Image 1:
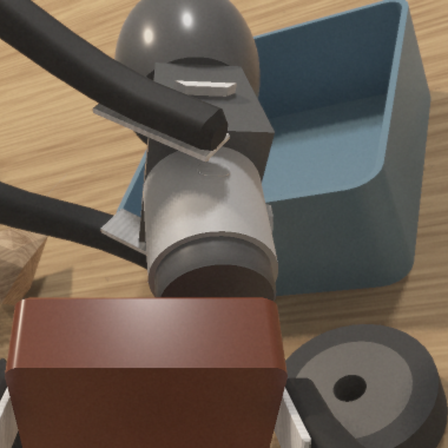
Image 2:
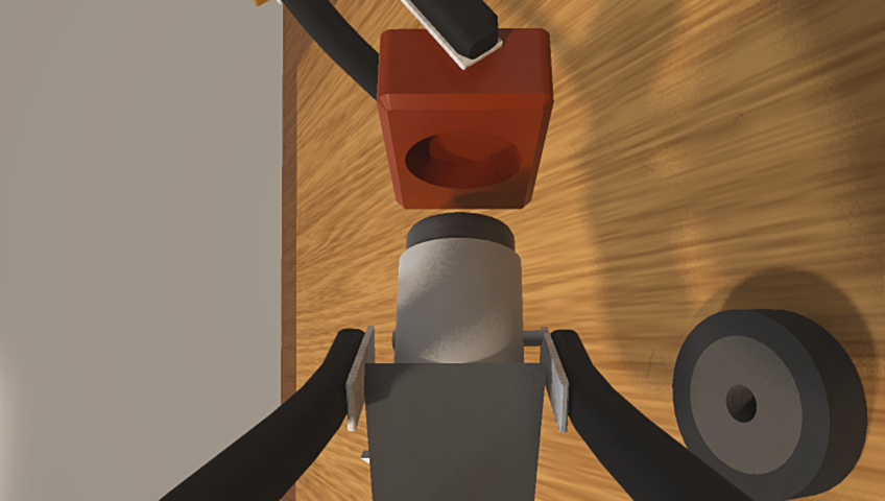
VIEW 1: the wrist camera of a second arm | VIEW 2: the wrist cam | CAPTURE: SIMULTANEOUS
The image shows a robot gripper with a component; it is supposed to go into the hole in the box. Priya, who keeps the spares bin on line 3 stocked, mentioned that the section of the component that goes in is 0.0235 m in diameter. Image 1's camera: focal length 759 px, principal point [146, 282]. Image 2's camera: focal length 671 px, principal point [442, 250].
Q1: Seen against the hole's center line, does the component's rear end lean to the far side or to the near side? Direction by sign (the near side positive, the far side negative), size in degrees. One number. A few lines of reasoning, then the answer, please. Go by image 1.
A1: Tip at [216, 302]
50 mm back along its center line: [194, 138]
If it were straight, that would be at [203, 140]
The difference has a component of 2.2 px to the near side
At about 3.36 px/mm, that's 2.2 / 3.36 = 0.7 mm
Its rear end leans asin(0.7 / 50) = 1° that way, so its tip points to the far side
So: +1
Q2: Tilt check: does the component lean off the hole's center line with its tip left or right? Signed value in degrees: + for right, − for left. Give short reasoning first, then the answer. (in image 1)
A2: Tip at [216, 302]
50 mm back along its center line: [194, 138]
If it were straight, that would be at [203, 140]
The difference has a component of 8.8 px left
At about 4.23 px/mm, that's 8.8 / 4.23 = 2.1 mm
Its rear end leans asin(2.1 / 50) = 2° that way, so its tip points right
So: +2
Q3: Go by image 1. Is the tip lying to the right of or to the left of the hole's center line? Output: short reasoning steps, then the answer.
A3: Tip at [216, 302], hole at [136, 344]
Gap along the axis ≈ 9.6 mm
Pushed straight in, it lands at [219, 342]
Its miss has a component of 82.7 px right
Scale that way ≈ 5.37 px/mm
Offset = 82.7 / 5.37 = 15.4 mm
So: right
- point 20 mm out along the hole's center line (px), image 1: [137, 265]
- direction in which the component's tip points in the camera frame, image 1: [0.04, 0.76, -0.65]
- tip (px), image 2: [460, 235]
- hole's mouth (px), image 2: [463, 162]
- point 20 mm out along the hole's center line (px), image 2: [463, 254]
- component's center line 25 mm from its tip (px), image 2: [459, 346]
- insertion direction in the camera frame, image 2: [0.01, -0.93, 0.37]
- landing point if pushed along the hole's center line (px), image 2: [460, 196]
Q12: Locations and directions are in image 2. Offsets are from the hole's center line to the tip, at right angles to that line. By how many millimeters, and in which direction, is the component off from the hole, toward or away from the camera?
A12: 15.4 mm away from the camera
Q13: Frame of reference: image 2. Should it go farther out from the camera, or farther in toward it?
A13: Farther in toward the camera, 15.4 mm.
